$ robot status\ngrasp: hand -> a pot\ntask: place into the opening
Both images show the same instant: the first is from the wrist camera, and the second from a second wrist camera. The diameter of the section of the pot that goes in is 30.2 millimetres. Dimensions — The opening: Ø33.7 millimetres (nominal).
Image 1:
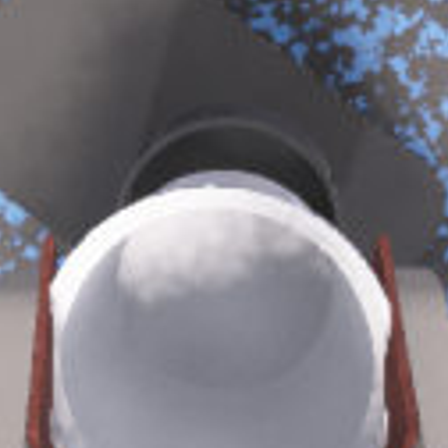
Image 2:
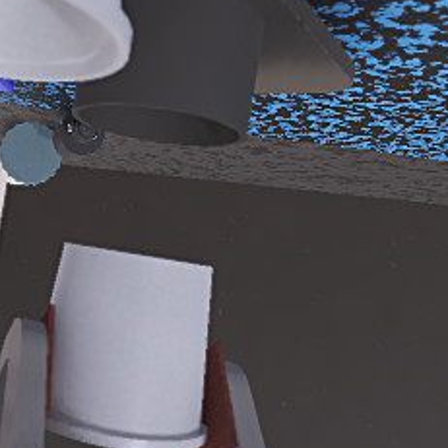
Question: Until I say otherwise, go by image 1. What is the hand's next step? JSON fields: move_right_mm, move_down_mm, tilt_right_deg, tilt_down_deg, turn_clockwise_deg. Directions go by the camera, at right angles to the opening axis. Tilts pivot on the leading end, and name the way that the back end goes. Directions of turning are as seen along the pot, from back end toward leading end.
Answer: {"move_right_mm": 0.0, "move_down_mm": -0.7, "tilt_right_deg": 0, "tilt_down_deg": 0, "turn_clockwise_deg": 0}
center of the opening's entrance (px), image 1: (228, 233)
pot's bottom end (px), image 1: (224, 283)
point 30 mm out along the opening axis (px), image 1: (223, 284)
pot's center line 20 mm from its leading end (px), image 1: (219, 329)
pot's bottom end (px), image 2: (138, 254)
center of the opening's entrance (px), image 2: (158, 127)
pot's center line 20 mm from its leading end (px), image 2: (122, 352)
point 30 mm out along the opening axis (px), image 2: (134, 270)
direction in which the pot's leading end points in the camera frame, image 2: [0.16, -0.99, 0.04]
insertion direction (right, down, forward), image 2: [0.16, -0.99, 0.04]
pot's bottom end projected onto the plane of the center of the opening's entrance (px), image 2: (159, 126)
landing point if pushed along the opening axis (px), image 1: (228, 237)
